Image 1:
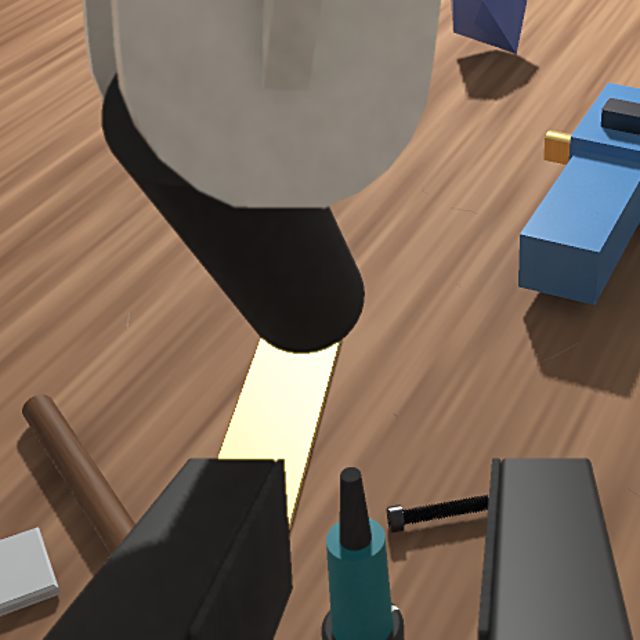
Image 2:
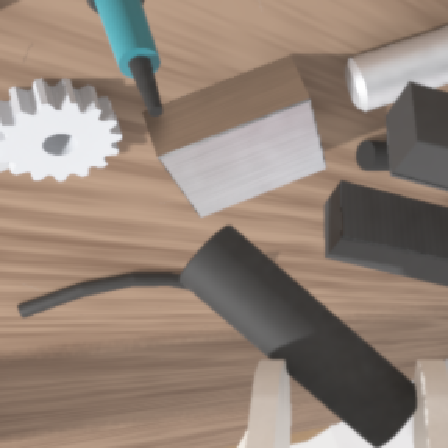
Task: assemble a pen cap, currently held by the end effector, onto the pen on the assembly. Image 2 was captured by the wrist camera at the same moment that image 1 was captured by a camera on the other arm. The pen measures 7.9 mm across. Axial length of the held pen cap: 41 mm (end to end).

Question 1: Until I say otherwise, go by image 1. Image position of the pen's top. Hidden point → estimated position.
(350, 474)
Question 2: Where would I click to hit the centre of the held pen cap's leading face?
(306, 298)
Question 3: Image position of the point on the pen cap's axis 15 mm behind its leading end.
(272, 243)
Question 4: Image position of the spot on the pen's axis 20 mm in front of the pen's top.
(340, 340)
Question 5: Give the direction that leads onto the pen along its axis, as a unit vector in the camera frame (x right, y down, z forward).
[-0.03, 0.81, 0.59]
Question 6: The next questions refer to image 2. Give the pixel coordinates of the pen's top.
(156, 111)
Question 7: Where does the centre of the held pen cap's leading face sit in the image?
(204, 252)
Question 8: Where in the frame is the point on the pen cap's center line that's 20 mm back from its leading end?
(300, 334)
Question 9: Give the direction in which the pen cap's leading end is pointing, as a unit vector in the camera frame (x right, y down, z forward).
[-0.75, -0.66, -0.05]
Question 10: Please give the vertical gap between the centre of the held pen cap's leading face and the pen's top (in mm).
26.3
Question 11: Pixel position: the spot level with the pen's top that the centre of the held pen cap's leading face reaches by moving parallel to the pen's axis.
(160, 123)
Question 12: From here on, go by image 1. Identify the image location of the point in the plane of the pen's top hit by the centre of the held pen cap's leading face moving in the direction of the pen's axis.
(324, 480)
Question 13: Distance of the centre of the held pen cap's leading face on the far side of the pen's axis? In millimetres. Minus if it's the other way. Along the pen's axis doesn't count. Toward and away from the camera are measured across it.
-0.6
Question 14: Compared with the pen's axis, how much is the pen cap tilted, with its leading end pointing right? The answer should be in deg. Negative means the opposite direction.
+9
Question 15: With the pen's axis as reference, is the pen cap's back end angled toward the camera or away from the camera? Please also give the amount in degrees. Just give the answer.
33 deg toward
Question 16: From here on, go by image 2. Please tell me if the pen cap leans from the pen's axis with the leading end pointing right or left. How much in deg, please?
30 deg left
